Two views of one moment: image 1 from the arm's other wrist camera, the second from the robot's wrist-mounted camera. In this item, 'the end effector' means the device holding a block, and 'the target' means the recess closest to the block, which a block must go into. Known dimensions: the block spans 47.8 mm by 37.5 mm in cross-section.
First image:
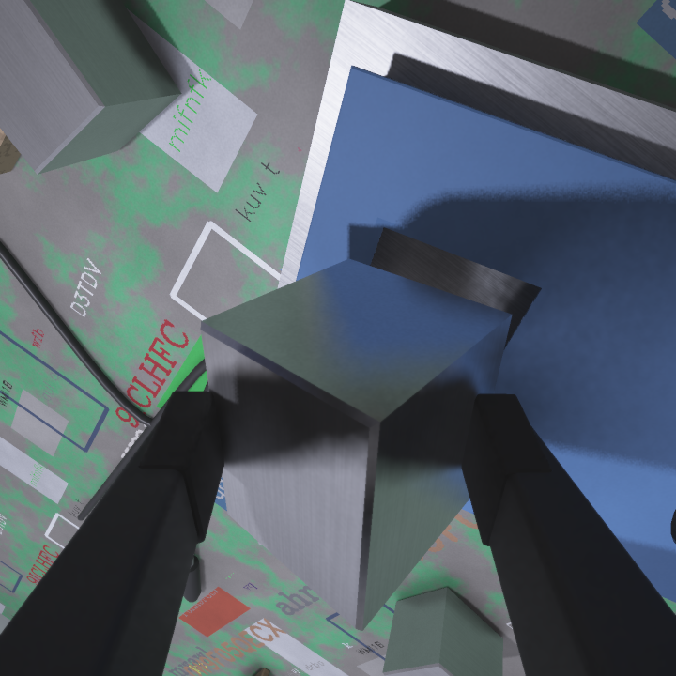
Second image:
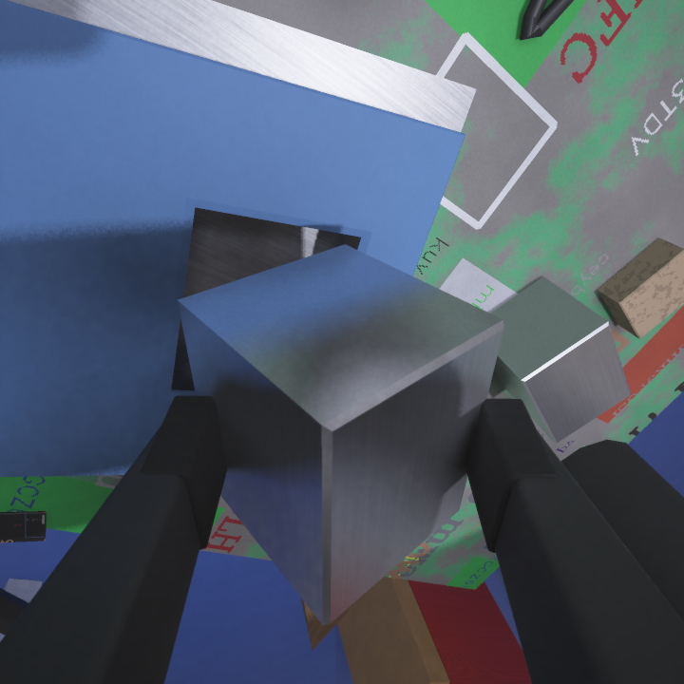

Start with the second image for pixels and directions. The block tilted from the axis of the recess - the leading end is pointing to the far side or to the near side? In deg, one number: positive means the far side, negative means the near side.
-6
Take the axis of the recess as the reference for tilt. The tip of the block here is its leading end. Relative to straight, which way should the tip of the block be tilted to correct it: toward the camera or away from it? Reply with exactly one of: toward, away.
away
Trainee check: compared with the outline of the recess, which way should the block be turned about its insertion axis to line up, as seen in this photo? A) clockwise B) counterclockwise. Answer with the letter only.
A
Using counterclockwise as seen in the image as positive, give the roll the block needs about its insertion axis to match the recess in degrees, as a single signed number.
-16
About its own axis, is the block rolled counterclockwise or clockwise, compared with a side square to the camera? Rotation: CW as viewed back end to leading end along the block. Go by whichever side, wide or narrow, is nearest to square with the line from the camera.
Clockwise
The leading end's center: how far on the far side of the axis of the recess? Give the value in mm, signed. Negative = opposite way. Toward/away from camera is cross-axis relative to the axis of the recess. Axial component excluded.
1
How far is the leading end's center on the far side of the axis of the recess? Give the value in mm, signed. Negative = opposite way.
1
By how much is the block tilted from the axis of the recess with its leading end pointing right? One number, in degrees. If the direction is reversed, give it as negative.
-24
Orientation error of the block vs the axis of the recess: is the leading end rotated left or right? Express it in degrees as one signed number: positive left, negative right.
24
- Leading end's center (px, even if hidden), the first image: (412, 379)
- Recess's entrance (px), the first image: (422, 340)
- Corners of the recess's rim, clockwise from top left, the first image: (382, 228), (542, 289), (454, 433), (328, 380)
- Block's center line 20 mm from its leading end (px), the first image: (355, 423)
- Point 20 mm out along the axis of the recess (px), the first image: (409, 386)
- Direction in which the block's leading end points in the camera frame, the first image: [0.66, -0.38, 0.65]
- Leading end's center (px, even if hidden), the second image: (275, 367)
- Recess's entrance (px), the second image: (263, 318)
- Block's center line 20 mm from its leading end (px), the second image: (334, 416)
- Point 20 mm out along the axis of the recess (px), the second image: (277, 365)
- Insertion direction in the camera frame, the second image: [-0.27, -0.53, 0.80]
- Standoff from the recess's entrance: 19 mm
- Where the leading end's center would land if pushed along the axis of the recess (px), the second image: (262, 323)
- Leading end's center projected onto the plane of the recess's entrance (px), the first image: (423, 336)
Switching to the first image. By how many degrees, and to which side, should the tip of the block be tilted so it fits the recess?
25° to the left
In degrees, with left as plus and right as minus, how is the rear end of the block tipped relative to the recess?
+25°
